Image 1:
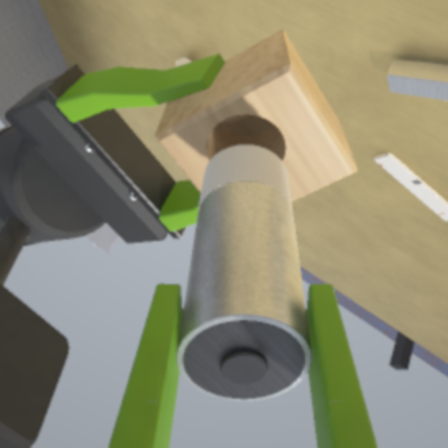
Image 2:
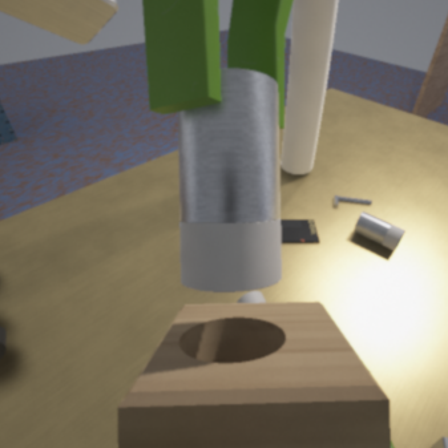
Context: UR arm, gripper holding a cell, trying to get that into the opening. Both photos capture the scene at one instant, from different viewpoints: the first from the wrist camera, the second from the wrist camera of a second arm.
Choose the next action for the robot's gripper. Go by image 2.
It's lined up and straight, so slide it straight in.
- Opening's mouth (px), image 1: (246, 148)
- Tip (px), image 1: (245, 179)
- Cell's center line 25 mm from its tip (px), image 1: (245, 249)
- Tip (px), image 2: (231, 279)
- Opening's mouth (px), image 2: (233, 336)
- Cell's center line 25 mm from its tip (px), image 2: (230, 183)
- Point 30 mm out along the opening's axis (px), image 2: (230, 221)
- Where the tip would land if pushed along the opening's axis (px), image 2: (233, 336)
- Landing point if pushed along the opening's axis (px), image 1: (246, 148)

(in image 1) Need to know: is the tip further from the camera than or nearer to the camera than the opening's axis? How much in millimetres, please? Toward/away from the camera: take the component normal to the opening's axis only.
0.0 mm

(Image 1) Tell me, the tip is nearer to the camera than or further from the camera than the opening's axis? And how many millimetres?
0.0 mm
